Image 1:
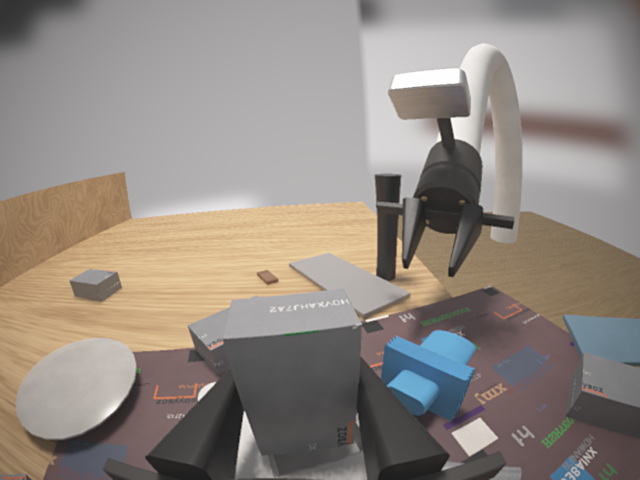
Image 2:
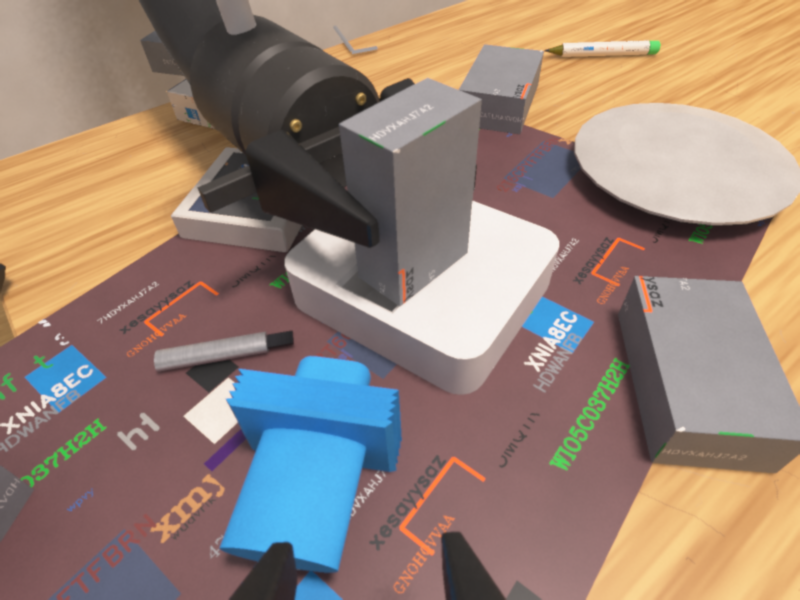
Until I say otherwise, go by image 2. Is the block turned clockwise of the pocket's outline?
Yes.

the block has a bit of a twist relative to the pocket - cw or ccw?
cw

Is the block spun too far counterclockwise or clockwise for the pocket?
Clockwise

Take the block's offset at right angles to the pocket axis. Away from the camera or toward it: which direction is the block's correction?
Away from the camera.

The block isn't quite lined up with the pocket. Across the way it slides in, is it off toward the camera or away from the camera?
toward

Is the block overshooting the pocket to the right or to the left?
right

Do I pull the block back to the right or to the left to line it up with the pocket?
left

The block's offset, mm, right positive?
8 mm

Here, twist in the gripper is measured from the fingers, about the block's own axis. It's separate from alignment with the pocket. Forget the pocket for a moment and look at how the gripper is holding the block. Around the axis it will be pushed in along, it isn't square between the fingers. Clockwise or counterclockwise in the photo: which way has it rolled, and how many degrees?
counterclockwise, 7 degrees
